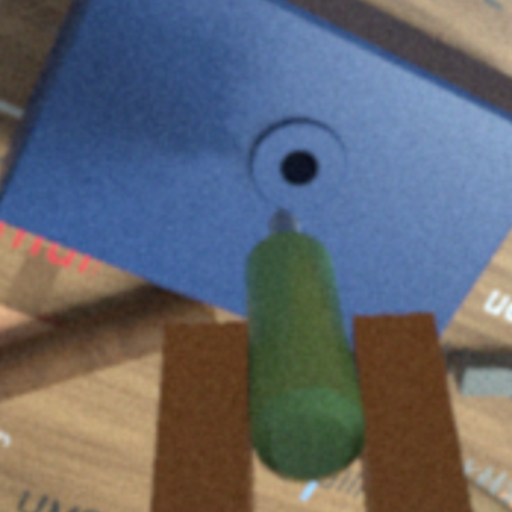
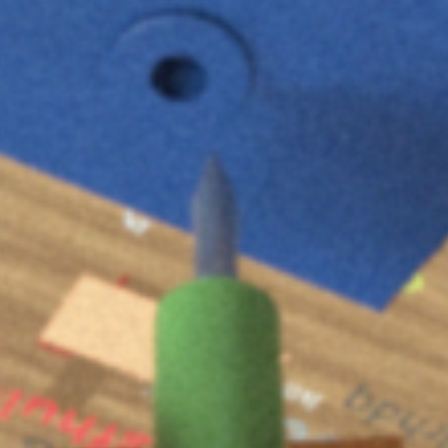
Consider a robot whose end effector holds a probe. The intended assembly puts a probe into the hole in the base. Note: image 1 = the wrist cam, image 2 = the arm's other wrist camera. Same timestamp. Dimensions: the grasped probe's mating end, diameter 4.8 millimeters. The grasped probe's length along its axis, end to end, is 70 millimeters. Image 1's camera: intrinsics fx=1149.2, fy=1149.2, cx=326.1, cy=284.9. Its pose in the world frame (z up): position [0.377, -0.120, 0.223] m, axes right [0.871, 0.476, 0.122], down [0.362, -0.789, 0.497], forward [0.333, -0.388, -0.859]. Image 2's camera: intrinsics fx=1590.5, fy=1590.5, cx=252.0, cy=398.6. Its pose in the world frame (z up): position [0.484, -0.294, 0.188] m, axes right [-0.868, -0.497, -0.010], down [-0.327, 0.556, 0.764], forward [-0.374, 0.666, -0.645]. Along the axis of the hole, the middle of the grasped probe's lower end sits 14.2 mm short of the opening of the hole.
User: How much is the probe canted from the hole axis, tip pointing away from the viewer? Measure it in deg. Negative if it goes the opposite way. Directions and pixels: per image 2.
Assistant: -3
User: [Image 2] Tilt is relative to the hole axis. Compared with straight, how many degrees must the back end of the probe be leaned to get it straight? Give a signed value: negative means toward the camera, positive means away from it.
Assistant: -3°
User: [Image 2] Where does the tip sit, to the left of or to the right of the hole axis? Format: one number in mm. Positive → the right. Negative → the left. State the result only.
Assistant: +4.5
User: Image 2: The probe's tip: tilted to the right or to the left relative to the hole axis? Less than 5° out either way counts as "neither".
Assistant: neither
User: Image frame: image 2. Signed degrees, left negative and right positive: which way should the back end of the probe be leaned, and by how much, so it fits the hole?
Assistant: -2°
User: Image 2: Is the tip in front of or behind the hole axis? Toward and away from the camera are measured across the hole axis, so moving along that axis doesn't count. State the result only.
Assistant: in front
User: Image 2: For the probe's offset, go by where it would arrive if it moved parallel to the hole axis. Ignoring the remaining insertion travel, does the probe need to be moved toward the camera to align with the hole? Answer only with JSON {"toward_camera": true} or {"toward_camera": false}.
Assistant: {"toward_camera": false}
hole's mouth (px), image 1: (299, 168)
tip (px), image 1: (281, 208)
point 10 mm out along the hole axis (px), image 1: (305, 192)
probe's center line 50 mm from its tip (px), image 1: (299, 358)
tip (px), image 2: (214, 153)
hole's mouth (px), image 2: (179, 78)
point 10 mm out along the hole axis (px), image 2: (175, 133)
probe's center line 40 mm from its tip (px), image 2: (219, 442)
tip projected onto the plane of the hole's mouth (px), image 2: (217, 74)
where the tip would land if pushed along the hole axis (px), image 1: (274, 173)
